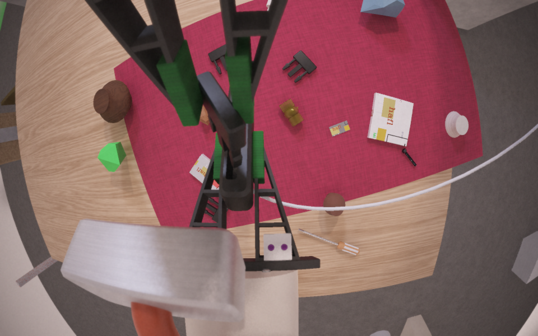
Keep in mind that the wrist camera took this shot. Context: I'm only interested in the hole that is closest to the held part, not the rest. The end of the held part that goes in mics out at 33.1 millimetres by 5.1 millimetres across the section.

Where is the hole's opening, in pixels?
(232, 153)
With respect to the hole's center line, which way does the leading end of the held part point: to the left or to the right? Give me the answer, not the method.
Left
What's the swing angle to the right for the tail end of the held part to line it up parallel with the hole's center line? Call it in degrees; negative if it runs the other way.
-3
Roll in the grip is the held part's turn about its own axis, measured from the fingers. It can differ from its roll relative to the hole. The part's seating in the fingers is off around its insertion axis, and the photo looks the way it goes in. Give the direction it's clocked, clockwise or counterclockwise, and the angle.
counterclockwise, 31°
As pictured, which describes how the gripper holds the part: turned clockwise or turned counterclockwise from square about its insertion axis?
It's held turned counterclockwise from square.
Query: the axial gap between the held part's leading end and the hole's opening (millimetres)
10.3 mm
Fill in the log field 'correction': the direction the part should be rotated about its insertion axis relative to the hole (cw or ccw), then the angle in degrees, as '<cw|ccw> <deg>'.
cw 30
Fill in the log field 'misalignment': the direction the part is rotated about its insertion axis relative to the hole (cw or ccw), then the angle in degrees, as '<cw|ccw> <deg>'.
ccw 30
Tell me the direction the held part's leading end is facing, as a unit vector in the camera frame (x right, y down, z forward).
[-0.06, 0.40, 0.91]
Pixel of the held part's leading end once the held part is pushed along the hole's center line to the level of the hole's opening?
(228, 155)
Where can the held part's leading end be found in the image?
(225, 145)
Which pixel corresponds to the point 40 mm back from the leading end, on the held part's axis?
(218, 99)
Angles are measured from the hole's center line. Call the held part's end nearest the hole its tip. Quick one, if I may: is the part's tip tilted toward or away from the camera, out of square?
Away
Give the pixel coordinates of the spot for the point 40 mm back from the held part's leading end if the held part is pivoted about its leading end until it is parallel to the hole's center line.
(211, 93)
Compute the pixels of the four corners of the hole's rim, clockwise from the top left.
(229, 131), (239, 131), (236, 179), (225, 179)
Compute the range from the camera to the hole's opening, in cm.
13.7 cm
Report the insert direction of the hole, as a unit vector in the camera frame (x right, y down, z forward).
[0.01, 0.48, 0.88]
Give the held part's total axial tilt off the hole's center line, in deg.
7 degrees
